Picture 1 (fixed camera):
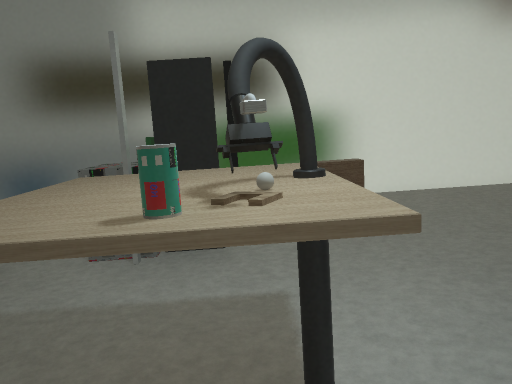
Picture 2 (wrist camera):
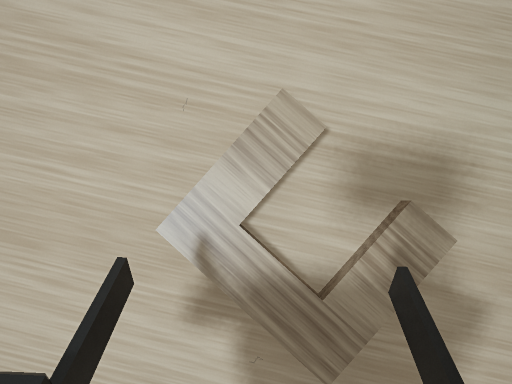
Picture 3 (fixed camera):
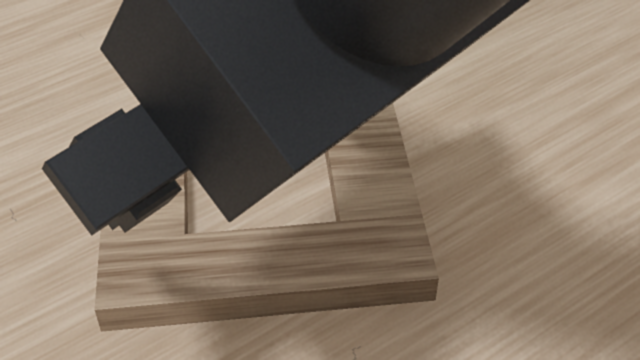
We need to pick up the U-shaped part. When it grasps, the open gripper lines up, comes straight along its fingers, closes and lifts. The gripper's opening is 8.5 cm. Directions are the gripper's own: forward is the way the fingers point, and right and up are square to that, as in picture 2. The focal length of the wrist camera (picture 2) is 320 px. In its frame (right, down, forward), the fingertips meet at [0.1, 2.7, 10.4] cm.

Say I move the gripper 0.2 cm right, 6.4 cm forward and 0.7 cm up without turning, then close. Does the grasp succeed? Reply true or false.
false

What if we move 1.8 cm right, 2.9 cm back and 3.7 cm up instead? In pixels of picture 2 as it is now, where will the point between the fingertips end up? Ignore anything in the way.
[361, 260]

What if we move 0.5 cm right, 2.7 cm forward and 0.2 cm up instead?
[275, 220]

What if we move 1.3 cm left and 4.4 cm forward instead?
[234, 197]

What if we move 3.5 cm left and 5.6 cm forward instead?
[189, 182]

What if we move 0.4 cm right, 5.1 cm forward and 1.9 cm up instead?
[272, 153]

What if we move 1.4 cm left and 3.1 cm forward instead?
[228, 215]

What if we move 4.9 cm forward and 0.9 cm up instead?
[263, 175]

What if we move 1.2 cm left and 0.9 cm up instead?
[220, 252]
